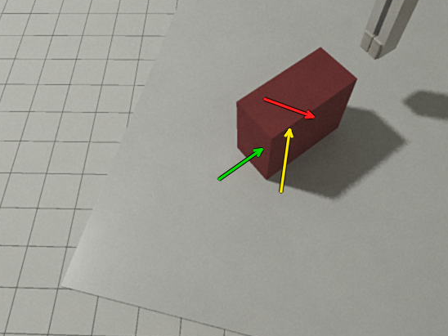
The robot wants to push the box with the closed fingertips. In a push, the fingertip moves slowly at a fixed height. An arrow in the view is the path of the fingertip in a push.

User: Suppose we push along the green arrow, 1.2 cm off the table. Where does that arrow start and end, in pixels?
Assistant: From (219, 179) to (261, 149)

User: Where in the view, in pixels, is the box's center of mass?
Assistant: (292, 116)

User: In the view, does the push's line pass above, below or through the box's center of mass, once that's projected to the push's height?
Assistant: Through it

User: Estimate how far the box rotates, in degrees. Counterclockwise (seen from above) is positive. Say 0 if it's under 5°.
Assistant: 0
